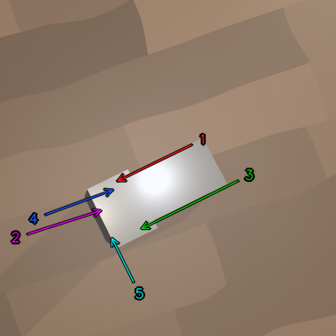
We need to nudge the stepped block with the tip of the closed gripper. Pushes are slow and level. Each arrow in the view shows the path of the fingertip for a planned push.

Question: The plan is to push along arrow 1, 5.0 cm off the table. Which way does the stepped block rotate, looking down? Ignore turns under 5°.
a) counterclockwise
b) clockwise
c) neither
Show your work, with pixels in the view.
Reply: The push goes from (191, 144) to (117, 180).
In the view, it goes mostly left.
The center of mass is at (139, 198). Projected to the push's height, it's at (150, 194).
The push's line passes above the center of mass.
Pushing left, above the center of mass, turns it counterclockwise.
Answer: a
